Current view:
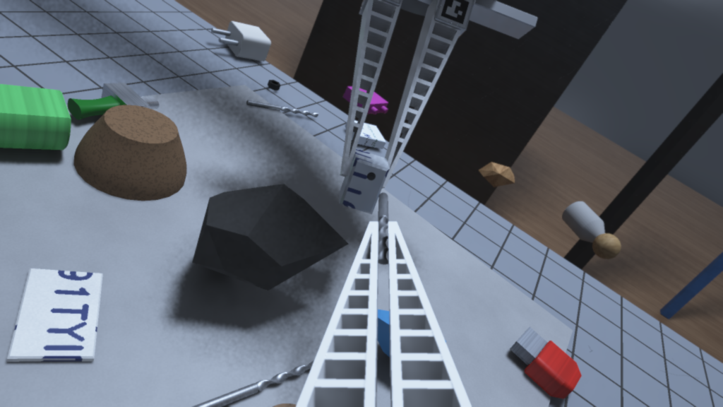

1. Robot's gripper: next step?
Swing the gripped cutter's back end 4° right and 4° away from the camera, pivoting on its leading end. Move the gripped cutter 3.6 mm left. Then slide it straight in.
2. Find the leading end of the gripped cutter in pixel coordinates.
[383, 196]
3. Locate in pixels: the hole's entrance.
[371, 176]
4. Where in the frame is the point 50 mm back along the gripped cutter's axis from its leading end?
[383, 243]
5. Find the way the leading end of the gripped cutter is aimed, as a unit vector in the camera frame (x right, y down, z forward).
[0.04, -0.32, 0.95]
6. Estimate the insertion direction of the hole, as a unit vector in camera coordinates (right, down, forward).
[-0.03, -0.36, 0.93]
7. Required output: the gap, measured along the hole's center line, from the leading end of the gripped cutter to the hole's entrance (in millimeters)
29.9 mm
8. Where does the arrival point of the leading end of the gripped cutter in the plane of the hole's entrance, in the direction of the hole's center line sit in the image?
[378, 174]
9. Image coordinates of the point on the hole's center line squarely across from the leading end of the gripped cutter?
[375, 198]
